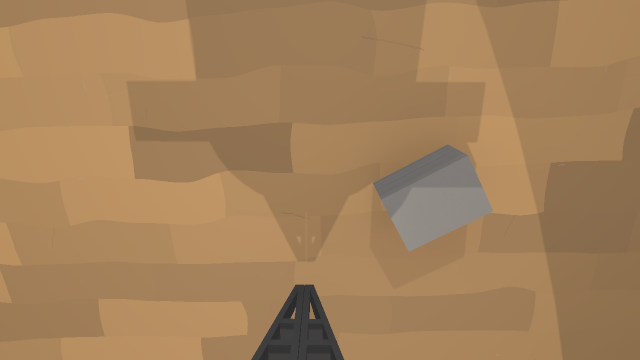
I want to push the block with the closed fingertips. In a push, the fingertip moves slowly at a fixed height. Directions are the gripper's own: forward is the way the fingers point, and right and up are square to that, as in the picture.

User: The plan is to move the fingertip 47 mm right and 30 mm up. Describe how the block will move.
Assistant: It slides, and turns counterclockwise by about 30° (seen from above).
